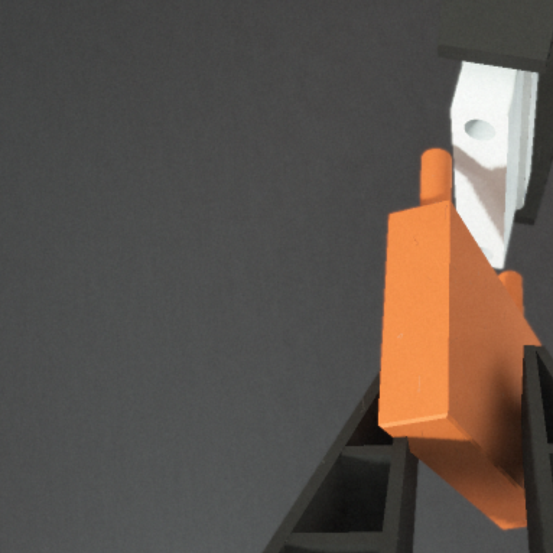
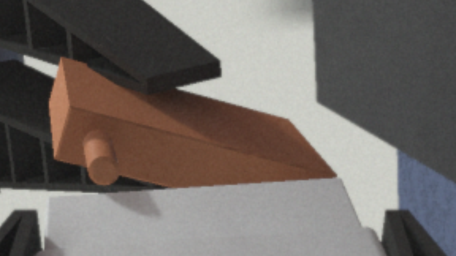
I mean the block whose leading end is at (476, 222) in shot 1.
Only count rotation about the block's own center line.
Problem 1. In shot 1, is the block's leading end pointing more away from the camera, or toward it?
Away

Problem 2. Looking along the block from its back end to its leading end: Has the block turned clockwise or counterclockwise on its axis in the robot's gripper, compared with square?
Counterclockwise

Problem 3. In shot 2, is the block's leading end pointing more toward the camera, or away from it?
Toward
